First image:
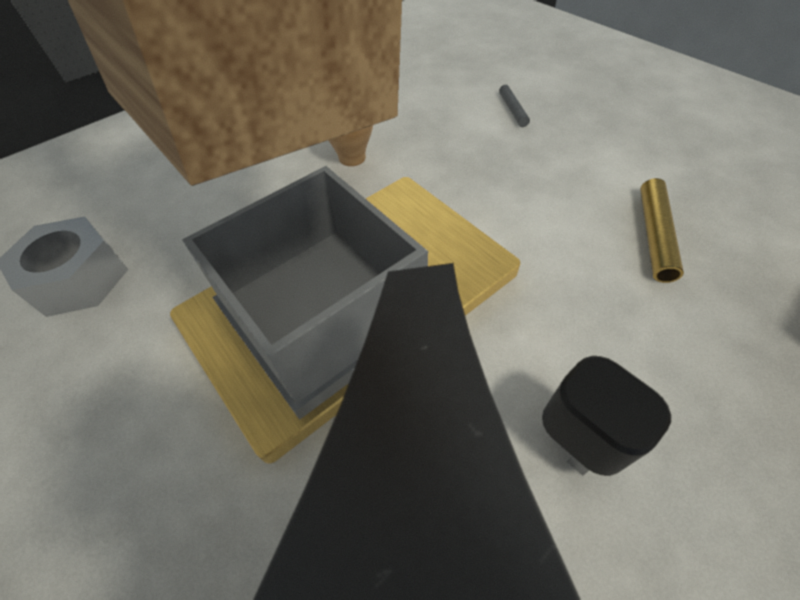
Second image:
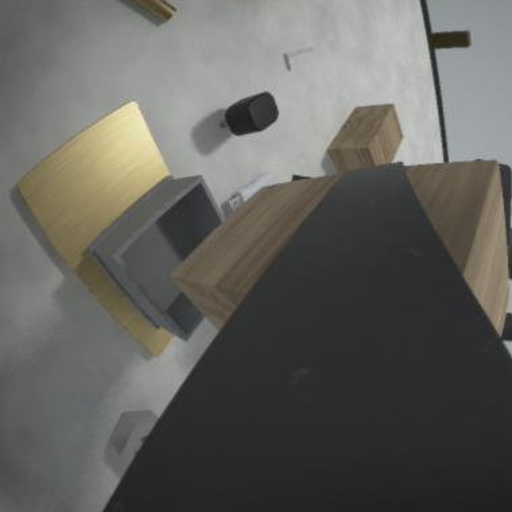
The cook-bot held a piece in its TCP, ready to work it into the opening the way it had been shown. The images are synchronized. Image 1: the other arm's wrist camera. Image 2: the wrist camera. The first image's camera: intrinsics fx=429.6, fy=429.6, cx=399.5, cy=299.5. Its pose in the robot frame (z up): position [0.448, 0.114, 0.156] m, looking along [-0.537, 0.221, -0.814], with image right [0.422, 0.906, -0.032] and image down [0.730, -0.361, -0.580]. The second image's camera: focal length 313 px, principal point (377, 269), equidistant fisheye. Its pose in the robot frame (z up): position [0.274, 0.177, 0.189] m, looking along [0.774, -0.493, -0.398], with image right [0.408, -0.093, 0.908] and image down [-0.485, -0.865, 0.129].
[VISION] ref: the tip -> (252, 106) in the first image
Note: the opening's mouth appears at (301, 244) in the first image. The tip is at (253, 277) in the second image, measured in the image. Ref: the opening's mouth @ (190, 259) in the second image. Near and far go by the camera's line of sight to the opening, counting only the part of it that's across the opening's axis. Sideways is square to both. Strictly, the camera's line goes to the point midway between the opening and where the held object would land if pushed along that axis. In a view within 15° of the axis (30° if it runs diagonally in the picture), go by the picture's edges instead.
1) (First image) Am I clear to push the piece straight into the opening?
No. Swing the piece's rear end 6.4 deg to the left and 4.7 deg toward the viewer, pivoting on its tip. Then push it straight in.
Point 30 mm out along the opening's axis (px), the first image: (278, 170)
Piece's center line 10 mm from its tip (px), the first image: (242, 61)
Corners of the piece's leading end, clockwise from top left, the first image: (112, 94), (289, 55), (394, 118), (193, 185)
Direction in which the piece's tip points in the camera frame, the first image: [-0.04, 0.67, 0.74]
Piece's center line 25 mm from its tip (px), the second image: (297, 283)
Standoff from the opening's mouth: 48.6 mm
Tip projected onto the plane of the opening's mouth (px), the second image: (188, 262)
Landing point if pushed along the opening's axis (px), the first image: (297, 243)
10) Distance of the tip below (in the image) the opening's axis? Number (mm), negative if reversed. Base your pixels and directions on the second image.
1.7
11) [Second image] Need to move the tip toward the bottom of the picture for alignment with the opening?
No
